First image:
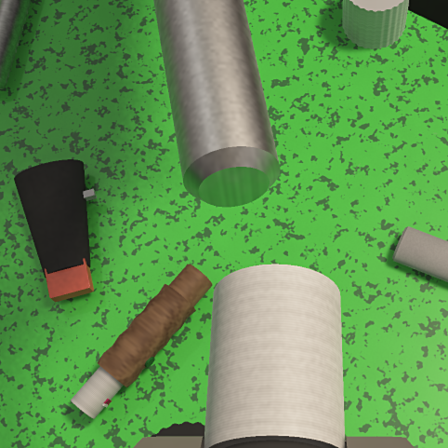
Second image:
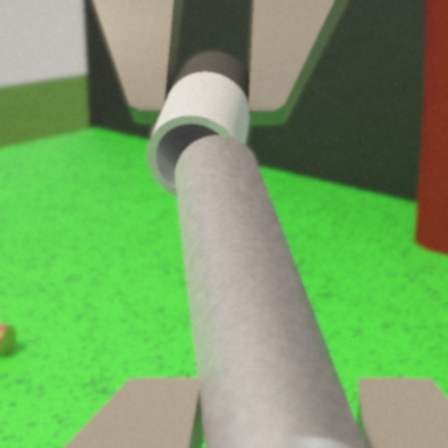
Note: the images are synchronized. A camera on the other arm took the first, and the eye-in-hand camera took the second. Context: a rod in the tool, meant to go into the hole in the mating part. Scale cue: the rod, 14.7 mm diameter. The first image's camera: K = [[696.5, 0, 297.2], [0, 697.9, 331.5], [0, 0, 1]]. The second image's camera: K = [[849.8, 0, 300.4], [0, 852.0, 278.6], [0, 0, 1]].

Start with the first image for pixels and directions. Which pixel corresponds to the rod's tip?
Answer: (234, 187)
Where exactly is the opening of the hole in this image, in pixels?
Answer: (277, 298)
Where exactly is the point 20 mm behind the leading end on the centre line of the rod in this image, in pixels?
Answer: (213, 80)
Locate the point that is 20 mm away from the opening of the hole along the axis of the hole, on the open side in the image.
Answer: (278, 187)
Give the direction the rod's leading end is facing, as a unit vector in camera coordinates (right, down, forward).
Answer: [0.19, 0.92, -0.34]
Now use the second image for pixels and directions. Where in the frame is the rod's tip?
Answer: (216, 172)
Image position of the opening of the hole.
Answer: (194, 159)
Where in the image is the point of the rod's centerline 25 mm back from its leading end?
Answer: (229, 227)
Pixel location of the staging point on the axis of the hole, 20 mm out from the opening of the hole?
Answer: (179, 208)
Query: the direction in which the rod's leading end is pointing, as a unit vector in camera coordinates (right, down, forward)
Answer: [-0.17, -0.44, 0.88]
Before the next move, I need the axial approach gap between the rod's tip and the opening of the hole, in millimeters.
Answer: 16.0
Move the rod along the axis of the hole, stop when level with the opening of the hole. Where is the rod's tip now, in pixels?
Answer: (225, 135)
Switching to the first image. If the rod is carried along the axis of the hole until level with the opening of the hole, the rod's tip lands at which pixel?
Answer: (229, 280)
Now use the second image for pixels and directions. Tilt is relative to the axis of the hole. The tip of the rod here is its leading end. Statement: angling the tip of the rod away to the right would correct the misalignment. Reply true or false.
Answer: true
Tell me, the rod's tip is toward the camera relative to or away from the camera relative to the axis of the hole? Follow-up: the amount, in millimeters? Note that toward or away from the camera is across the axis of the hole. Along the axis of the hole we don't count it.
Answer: 6.8 mm toward
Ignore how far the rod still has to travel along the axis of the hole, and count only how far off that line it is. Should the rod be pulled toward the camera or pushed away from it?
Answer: pushed
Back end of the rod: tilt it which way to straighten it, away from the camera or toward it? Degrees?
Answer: Away from the camera, 9°
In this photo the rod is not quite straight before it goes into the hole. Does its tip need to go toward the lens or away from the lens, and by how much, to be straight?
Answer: Toward the lens, 9°
